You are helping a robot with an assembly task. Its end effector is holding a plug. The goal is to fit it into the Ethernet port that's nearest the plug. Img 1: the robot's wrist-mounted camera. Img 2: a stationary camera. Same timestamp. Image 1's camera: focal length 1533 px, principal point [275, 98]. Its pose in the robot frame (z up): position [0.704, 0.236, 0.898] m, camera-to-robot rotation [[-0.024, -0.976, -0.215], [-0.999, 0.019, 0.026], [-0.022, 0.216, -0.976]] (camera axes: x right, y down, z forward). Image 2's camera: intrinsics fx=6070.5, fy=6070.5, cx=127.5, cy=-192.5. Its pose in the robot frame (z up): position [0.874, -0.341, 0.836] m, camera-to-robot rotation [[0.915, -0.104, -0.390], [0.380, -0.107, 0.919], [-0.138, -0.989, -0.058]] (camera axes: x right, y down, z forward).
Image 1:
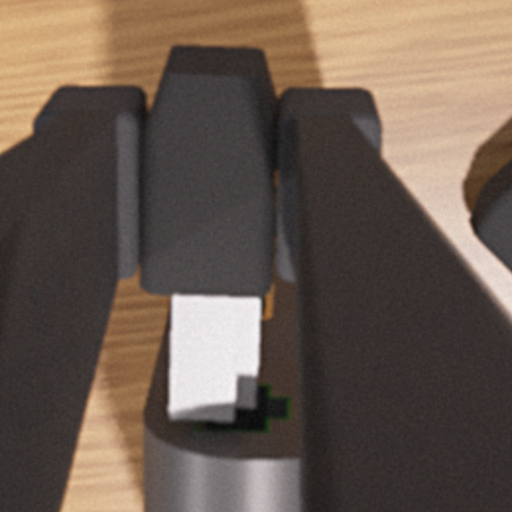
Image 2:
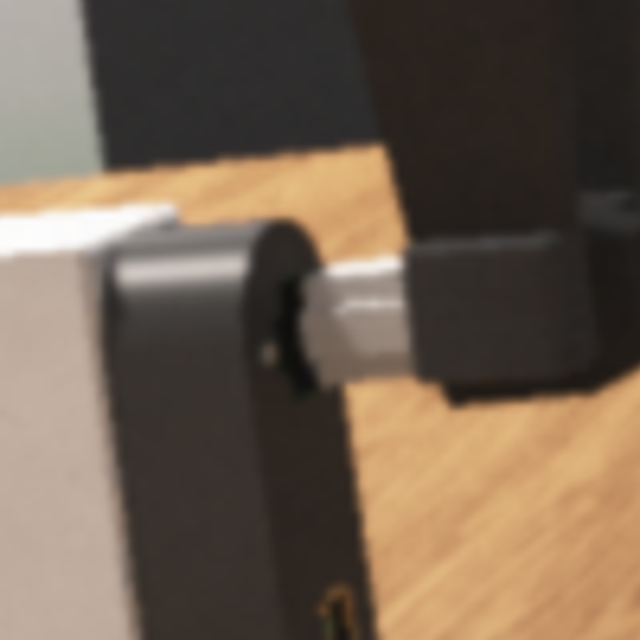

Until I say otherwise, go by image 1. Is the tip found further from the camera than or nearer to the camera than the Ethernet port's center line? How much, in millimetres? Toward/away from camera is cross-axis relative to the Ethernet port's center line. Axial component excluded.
Nearer, 0.3 mm
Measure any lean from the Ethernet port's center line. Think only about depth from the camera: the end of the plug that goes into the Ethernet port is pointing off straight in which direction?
Away from the camera
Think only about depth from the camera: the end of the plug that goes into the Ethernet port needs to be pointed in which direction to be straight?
Toward the camera
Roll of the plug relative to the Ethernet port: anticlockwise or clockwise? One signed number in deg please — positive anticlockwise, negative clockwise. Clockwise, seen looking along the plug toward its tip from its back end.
1
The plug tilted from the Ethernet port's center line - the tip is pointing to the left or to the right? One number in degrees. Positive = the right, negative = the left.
-1
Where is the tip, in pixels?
[204, 397]
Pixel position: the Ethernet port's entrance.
[234, 407]
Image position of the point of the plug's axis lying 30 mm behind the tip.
[213, 131]
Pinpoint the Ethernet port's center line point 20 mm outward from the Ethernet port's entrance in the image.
[237, 231]
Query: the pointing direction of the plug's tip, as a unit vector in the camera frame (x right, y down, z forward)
[-0.04, 0.97, 0.25]
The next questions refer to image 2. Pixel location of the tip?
[322, 326]
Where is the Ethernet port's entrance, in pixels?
[300, 337]
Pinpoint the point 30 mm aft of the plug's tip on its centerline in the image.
[583, 299]
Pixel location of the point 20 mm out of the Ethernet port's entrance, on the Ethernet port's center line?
[475, 325]
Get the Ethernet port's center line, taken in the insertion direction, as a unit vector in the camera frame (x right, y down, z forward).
[-0.90, 0.10, 0.43]
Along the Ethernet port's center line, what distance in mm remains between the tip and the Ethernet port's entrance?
1.3 mm
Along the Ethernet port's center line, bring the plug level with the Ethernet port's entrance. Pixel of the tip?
[311, 327]
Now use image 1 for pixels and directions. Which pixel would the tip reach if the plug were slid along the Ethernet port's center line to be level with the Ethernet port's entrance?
[204, 408]
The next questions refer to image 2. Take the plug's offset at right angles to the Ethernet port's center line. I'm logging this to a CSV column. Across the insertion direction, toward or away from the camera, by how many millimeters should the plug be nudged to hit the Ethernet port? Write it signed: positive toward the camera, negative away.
3.2
